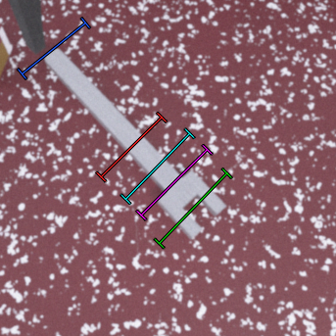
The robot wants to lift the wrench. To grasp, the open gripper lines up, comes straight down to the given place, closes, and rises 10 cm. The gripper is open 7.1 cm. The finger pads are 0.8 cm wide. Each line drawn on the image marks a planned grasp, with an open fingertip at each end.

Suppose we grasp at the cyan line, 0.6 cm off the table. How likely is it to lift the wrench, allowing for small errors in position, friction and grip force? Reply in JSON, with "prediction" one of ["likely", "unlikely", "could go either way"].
{"prediction": "likely"}
